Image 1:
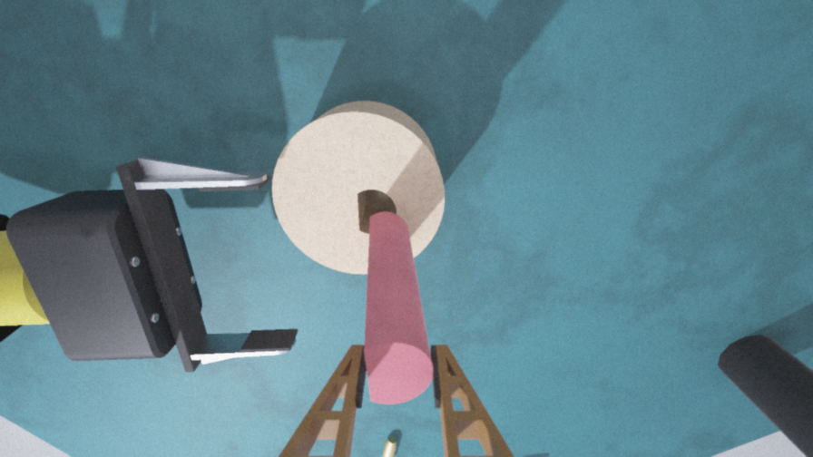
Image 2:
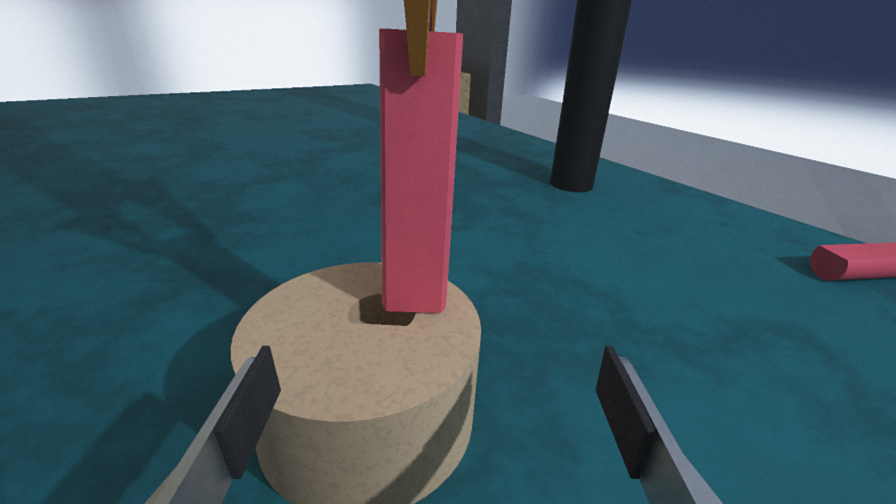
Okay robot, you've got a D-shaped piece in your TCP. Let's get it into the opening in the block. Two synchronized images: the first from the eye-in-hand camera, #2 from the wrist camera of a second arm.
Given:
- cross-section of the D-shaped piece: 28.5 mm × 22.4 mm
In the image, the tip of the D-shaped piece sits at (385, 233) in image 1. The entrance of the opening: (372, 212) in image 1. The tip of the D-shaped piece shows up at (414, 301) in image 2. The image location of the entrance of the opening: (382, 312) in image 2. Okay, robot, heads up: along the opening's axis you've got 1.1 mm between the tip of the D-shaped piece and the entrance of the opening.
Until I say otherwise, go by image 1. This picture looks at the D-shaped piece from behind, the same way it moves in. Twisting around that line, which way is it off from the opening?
Counterclockwise.
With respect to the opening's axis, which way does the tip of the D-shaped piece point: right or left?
Left
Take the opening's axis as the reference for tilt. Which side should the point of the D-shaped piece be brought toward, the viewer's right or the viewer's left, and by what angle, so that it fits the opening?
The viewer's right, 4°
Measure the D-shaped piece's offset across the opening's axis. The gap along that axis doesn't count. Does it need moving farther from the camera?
No.
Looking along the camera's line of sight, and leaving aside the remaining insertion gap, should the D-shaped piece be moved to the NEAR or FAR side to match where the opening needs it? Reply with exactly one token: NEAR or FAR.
NEAR
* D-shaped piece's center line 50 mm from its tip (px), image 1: (387, 280)
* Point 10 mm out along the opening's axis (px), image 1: (370, 219)
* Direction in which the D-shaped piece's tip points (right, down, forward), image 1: [-0.07, -0.43, 0.90]
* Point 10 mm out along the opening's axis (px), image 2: (381, 293)
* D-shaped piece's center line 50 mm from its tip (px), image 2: (417, 194)
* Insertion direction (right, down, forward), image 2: [-0.04, 0.87, 0.48]
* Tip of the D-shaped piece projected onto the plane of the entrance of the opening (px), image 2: (414, 304)
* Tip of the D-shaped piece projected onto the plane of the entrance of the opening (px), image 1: (385, 232)
